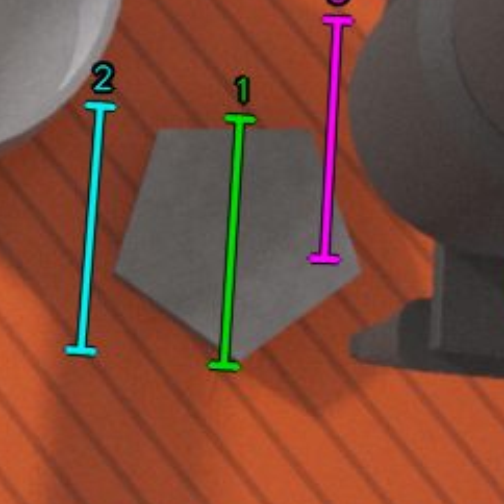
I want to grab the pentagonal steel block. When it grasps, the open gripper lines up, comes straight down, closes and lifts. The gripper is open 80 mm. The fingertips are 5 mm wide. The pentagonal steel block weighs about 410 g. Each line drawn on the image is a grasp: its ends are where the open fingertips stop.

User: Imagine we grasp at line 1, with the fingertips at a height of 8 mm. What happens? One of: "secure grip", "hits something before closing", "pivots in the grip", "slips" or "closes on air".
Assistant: secure grip
